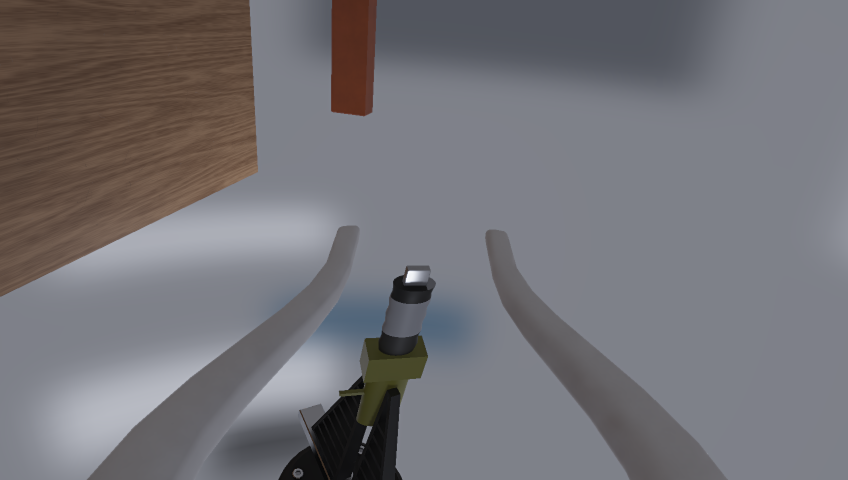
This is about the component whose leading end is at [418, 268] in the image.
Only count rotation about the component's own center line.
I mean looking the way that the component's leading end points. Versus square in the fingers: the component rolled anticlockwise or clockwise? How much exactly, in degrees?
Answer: 16° anticlockwise

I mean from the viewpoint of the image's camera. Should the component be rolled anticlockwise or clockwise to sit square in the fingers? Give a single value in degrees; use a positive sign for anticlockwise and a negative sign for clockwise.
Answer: 16

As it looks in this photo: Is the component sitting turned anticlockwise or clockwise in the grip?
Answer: clockwise

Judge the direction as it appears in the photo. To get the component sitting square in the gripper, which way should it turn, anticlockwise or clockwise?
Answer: anticlockwise
